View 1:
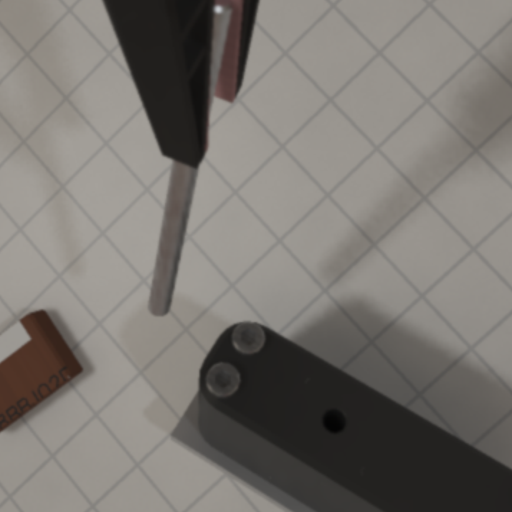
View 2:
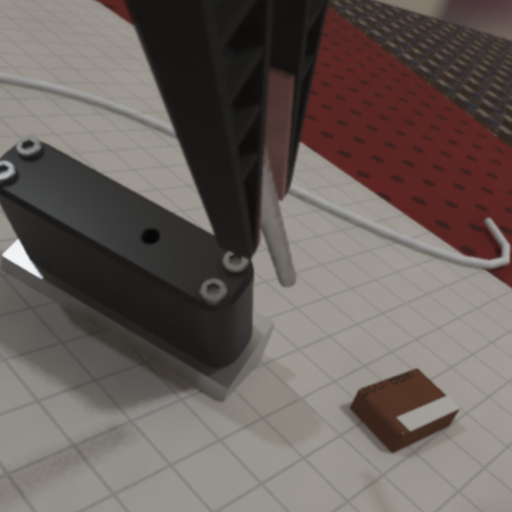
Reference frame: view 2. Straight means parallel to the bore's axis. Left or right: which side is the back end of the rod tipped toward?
Left

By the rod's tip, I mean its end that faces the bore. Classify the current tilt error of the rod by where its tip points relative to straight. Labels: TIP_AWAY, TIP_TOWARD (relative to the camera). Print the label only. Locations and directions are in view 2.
TIP_AWAY

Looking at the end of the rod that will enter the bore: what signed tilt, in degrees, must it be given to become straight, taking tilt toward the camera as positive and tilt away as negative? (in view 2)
12.2°

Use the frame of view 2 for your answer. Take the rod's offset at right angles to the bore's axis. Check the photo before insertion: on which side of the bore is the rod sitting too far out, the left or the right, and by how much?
The right, 31.1 mm

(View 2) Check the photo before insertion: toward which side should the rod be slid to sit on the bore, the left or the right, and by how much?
The left, 31.1 mm

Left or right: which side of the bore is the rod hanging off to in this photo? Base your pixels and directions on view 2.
right

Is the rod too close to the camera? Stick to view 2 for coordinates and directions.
Yes.
